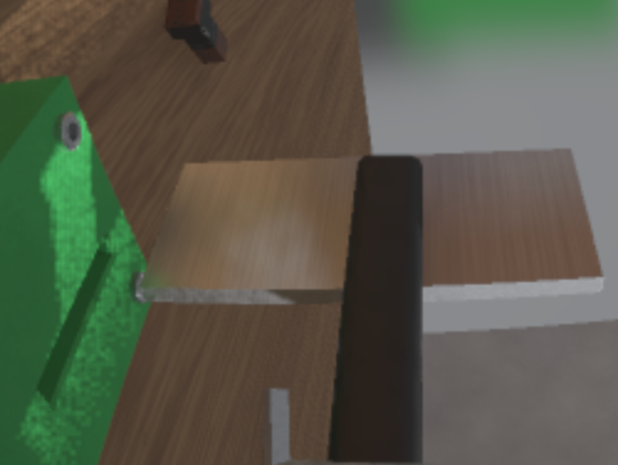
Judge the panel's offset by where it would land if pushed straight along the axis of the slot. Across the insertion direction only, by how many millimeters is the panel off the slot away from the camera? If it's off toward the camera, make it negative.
+15.3 mm
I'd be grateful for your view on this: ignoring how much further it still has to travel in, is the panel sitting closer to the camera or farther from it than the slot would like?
farther
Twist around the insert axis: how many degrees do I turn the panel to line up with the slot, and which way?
2.7°, clockwise
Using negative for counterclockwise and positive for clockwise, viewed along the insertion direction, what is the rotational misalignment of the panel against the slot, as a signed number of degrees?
-2.7°
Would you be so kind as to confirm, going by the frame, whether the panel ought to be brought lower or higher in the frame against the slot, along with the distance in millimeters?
Lower, 12.6 mm
